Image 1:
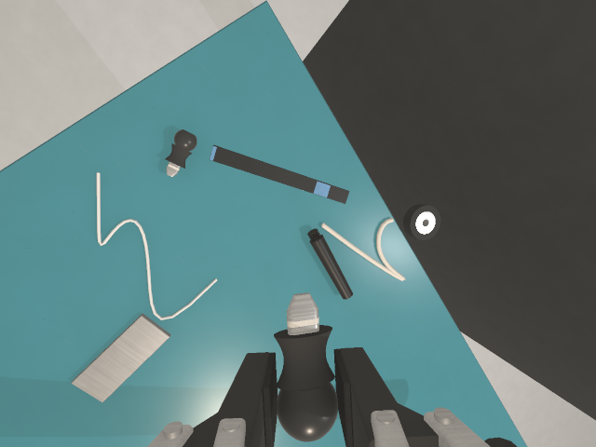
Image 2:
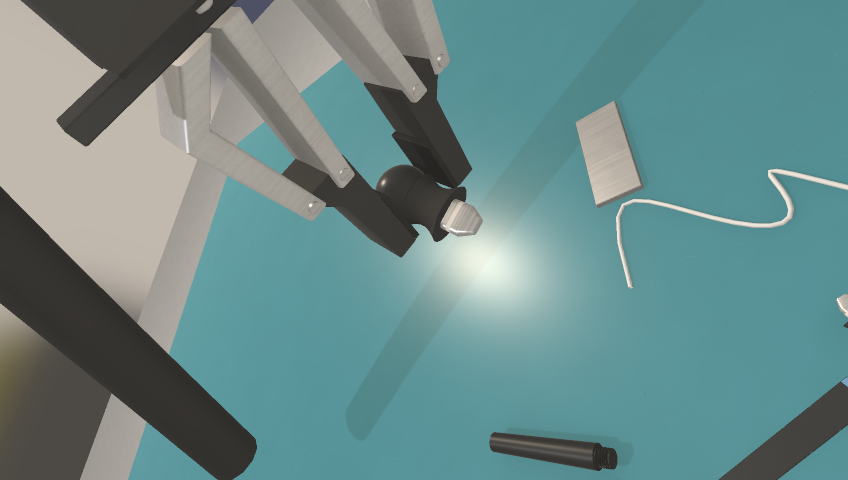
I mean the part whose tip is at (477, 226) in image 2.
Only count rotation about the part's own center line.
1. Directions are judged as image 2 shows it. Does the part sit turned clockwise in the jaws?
no
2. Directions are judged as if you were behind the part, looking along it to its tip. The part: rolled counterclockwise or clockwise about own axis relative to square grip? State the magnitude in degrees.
clockwise, 14°
